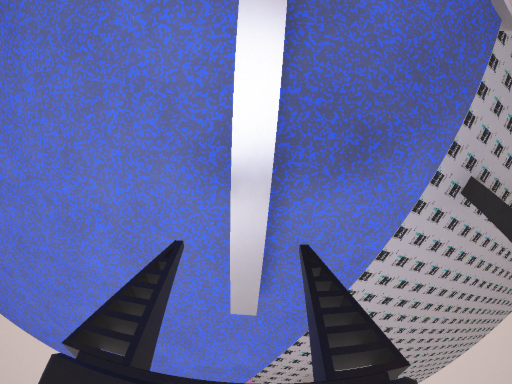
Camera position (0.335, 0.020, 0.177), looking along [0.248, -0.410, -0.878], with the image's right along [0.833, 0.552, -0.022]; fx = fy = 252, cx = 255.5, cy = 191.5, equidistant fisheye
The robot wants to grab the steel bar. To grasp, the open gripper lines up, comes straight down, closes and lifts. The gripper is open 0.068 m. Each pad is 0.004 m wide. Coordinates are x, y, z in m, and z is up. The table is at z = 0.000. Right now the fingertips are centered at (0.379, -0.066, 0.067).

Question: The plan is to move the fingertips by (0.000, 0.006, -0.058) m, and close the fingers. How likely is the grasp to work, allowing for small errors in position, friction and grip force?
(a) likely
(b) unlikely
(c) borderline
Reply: c

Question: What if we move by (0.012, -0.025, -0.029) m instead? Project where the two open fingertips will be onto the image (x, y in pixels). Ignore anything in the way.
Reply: (195, 246) and (286, 249)

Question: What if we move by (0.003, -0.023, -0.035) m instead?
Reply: (187, 234) and (277, 237)

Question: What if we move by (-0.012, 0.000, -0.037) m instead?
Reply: (182, 201) and (279, 204)

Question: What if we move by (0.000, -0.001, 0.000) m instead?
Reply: (183, 244) and (298, 248)
